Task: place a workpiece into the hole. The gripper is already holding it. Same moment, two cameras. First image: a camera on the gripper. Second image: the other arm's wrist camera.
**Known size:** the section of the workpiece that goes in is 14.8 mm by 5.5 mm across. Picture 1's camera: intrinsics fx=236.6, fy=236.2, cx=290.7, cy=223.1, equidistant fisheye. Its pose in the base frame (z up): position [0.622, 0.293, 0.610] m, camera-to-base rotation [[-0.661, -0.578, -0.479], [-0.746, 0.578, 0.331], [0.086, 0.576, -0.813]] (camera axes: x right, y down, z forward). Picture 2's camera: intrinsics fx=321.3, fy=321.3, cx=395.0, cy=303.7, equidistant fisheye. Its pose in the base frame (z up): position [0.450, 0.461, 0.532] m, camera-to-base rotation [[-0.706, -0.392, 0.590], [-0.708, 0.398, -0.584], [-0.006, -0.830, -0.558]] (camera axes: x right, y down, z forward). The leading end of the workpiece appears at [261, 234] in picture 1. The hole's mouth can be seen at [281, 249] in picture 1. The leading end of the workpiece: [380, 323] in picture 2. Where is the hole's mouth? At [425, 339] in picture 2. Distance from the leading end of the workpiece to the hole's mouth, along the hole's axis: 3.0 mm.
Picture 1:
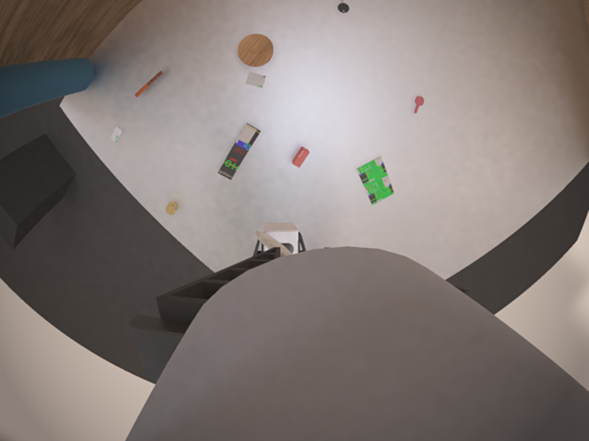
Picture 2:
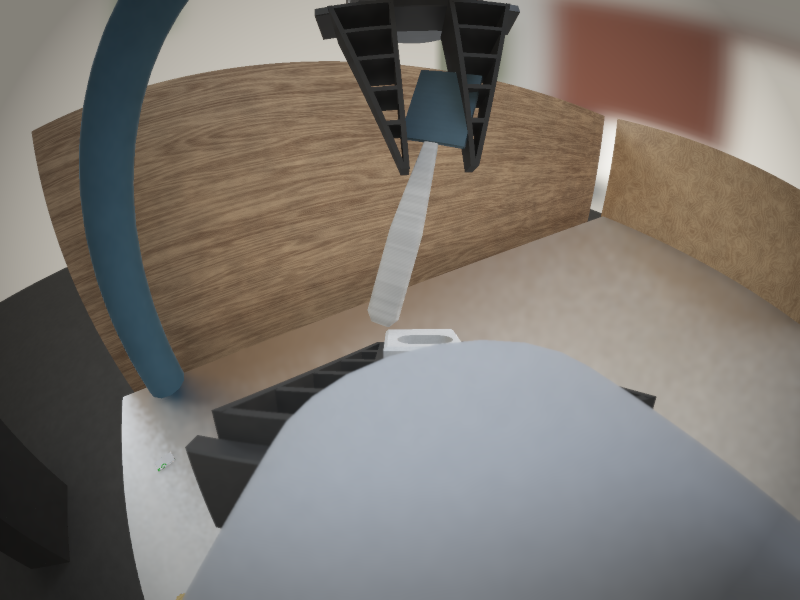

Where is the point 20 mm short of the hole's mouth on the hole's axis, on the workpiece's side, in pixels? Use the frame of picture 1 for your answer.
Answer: [283, 256]
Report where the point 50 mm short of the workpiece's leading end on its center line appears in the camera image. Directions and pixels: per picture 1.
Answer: [279, 250]
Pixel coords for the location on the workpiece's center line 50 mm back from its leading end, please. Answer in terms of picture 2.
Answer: [411, 213]
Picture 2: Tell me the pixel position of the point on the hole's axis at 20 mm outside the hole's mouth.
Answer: [426, 289]
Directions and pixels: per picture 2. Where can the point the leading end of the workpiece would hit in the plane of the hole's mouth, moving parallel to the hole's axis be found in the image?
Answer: [380, 330]
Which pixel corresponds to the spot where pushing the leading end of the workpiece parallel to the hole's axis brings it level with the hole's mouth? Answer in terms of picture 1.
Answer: [261, 233]
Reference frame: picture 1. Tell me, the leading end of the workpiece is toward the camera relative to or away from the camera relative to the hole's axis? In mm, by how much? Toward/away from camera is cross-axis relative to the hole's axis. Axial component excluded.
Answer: toward, 16.8 mm
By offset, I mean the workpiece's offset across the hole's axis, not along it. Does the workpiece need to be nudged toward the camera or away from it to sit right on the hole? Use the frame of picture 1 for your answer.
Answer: Away from it
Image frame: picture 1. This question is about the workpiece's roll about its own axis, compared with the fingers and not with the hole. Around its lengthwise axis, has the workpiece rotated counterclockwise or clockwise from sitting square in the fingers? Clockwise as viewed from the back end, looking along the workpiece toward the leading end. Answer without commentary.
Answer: clockwise
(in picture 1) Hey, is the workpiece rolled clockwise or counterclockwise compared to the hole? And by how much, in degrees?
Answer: clockwise, 21 deg
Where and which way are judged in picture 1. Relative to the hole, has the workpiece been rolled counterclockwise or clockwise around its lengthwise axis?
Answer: clockwise
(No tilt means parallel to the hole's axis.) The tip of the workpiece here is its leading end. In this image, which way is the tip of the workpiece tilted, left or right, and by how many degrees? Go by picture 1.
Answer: Left, 16 degrees
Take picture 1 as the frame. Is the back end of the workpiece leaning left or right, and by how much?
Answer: Right, 16°
